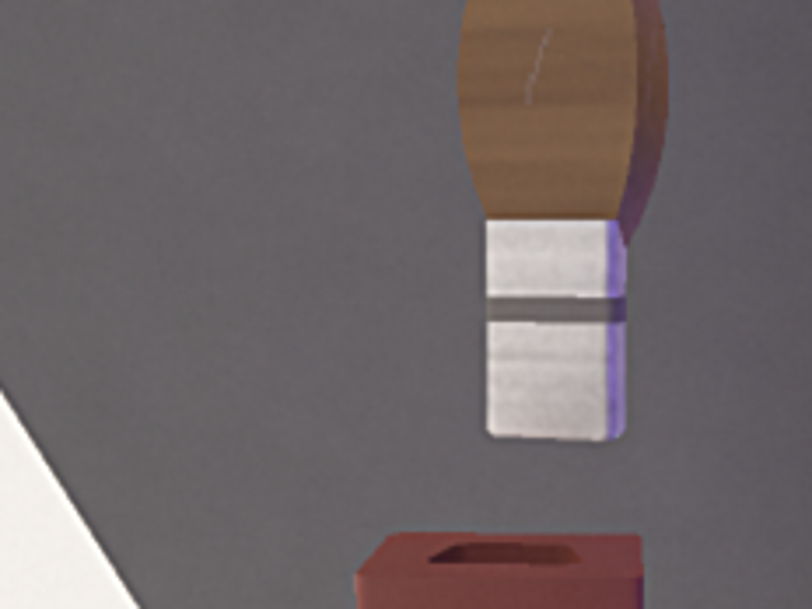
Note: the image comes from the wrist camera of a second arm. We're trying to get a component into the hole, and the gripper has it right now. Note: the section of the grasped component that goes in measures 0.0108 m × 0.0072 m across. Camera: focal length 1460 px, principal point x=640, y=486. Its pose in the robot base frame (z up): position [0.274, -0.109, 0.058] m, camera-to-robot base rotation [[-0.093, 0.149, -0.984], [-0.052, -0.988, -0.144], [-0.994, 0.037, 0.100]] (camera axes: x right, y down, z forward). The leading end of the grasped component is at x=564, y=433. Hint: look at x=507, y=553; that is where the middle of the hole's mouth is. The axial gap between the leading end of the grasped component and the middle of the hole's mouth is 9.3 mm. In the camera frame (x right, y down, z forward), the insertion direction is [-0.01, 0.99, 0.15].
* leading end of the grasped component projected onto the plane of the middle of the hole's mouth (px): x=564, y=546
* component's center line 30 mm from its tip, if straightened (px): x=564, y=48
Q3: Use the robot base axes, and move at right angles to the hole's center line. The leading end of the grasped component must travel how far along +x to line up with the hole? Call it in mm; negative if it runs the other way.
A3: +3.4
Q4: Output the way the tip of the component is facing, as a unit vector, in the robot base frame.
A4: [0.00, -1.00, 0.06]
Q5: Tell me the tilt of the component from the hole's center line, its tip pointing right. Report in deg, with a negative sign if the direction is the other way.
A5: 0.0
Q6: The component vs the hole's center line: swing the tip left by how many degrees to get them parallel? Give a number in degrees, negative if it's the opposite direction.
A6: 0.0
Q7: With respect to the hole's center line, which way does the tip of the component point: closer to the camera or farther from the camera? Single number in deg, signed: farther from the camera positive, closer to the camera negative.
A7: 0.0
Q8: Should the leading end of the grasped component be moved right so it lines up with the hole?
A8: no
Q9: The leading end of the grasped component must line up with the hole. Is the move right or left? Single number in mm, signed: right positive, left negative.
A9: -4.6
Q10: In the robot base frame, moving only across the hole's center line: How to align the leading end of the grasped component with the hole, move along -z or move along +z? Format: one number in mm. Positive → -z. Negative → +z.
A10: -4.0
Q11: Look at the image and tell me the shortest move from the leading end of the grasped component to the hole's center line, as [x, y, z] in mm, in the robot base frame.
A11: [3.4, 0.2, 4.0]
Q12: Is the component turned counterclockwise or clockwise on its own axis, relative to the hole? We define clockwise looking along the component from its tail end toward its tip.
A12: clockwise
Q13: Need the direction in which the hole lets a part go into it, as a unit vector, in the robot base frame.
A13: [0.00, -1.00, 0.06]
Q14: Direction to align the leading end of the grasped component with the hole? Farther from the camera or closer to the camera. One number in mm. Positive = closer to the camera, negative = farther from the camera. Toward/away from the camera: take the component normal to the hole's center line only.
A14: +2.7
